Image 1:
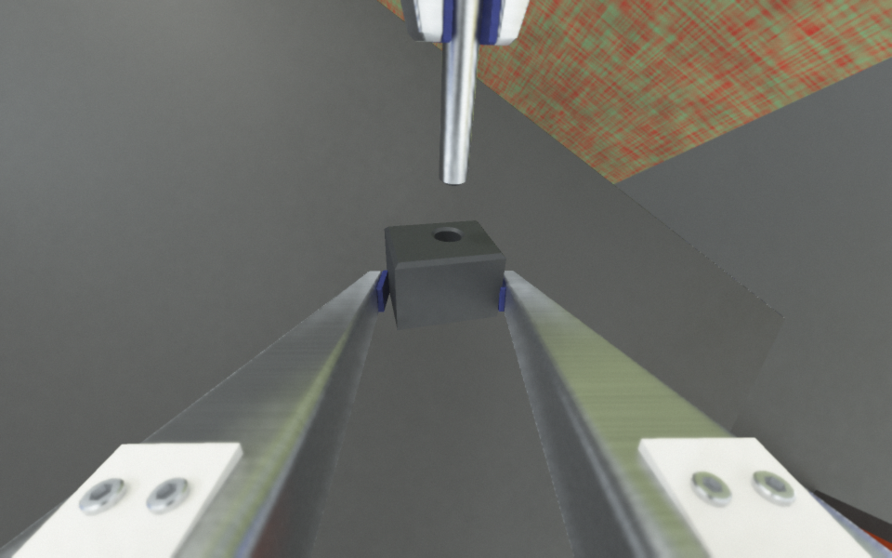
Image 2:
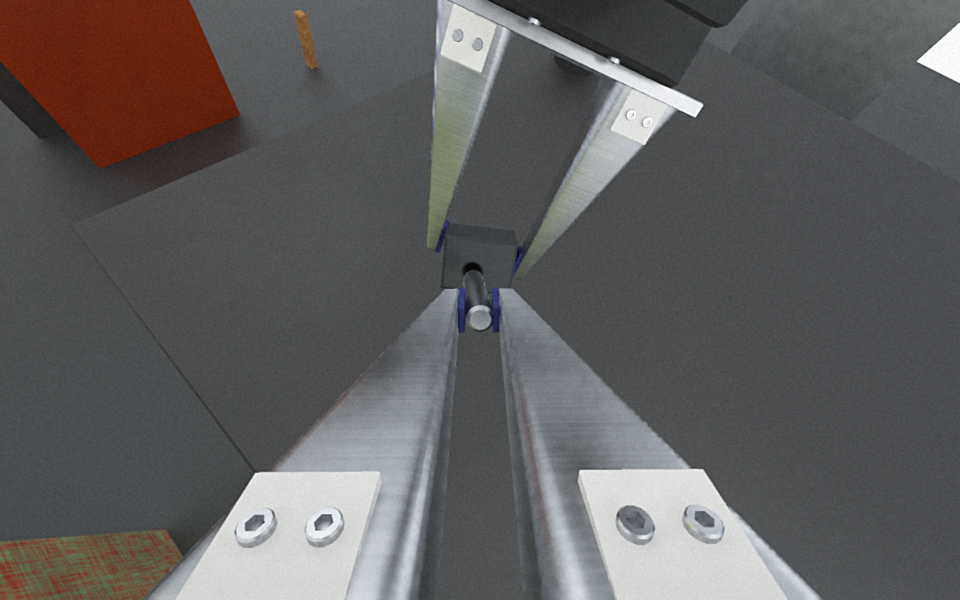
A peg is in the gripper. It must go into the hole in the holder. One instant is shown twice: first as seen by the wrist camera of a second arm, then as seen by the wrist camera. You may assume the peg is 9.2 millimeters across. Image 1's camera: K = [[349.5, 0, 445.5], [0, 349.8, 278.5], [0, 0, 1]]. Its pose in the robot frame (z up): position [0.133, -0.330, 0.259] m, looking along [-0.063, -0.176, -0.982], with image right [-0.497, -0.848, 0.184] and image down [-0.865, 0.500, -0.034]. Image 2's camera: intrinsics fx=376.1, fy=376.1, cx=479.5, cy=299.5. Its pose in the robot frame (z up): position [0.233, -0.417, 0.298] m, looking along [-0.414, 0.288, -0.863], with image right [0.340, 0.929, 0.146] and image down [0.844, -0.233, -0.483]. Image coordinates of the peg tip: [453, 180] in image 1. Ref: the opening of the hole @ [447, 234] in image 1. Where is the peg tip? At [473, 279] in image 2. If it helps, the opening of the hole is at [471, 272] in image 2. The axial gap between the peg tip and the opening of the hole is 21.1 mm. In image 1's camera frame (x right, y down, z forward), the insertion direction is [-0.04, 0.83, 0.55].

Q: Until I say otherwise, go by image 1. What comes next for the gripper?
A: Tilt the peg's rear end 8° away from the viewer, pivoting on its tip. Move the peg 0.9 mm to the left and 4.6 mm away from the viewer. Then guide it straight in.
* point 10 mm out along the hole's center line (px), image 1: [449, 208]
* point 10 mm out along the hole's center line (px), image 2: [471, 279]
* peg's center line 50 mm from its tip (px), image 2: [479, 316]
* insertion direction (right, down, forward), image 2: [-0.01, -0.42, 0.91]
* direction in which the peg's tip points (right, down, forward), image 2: [-0.06, -0.30, 0.95]
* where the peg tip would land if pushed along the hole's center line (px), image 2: [473, 264]
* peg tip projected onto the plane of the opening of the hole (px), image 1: [450, 240]
